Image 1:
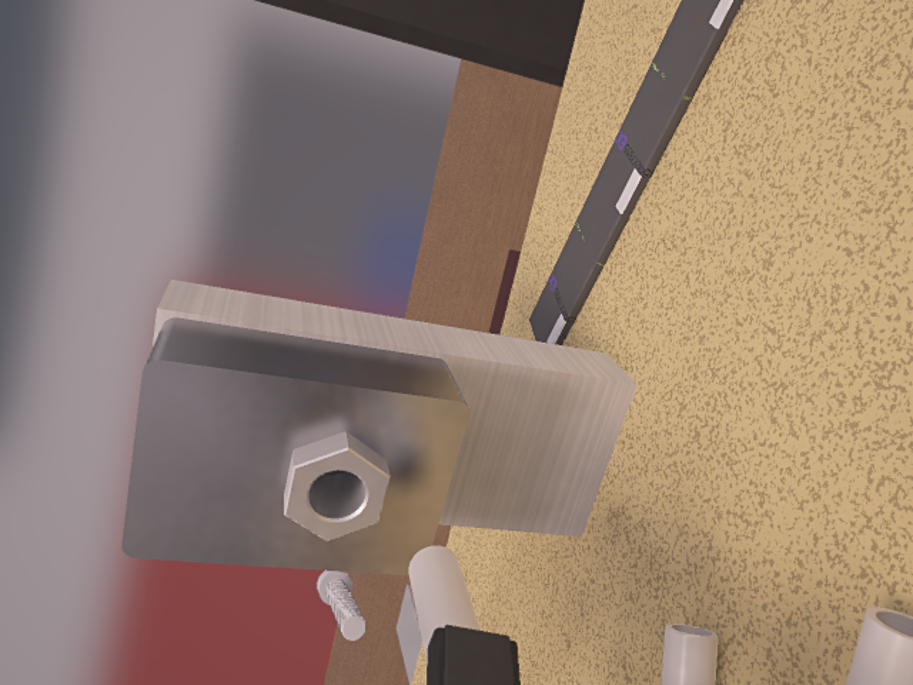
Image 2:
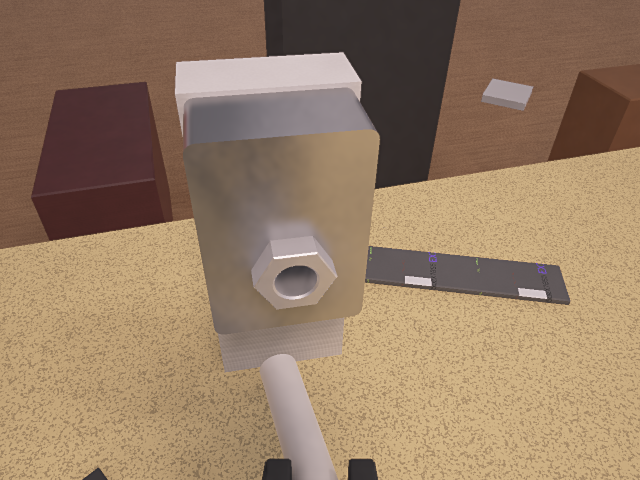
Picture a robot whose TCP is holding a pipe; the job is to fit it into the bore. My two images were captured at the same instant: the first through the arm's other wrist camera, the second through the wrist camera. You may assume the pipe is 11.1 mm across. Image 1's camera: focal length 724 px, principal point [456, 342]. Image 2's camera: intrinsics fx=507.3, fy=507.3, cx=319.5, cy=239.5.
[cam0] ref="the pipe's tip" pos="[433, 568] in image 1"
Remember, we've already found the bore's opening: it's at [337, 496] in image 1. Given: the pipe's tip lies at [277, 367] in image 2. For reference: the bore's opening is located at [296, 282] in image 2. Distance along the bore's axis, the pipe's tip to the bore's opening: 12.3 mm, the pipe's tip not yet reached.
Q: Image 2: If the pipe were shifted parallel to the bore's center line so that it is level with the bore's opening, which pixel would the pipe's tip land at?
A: [272, 334]
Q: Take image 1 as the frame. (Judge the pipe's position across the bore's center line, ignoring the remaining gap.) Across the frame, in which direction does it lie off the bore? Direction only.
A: right
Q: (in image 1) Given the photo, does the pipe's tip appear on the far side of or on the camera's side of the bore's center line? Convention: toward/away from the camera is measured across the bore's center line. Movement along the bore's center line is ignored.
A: Far side
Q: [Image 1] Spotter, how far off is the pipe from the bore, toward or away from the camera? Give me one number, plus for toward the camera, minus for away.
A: -15.5 mm
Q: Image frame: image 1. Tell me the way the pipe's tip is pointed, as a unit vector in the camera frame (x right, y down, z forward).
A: [-0.17, -0.25, 0.95]
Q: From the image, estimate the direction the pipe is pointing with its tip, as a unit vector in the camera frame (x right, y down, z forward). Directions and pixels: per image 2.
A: [-0.31, -0.57, 0.76]
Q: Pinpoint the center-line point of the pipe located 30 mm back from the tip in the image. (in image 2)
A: [306, 457]
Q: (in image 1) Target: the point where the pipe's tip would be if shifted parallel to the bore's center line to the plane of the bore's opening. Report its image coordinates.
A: [424, 533]
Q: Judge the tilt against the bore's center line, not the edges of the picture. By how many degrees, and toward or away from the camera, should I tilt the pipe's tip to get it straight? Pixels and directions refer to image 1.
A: 8 degrees, toward the camera.
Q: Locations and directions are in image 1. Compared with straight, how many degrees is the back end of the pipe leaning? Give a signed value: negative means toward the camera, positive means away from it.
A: -8°
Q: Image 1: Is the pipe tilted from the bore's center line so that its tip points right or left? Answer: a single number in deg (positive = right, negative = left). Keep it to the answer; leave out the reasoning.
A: 1
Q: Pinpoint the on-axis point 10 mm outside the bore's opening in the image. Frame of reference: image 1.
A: [340, 523]
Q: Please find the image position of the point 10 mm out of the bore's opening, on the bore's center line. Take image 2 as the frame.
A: [302, 308]
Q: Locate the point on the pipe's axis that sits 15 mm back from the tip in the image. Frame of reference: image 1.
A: [444, 609]
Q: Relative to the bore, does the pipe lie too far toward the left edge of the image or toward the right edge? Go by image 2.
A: It lies too far toward the left edge.
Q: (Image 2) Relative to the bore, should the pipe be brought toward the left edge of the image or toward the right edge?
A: It should be brought toward the right edge.
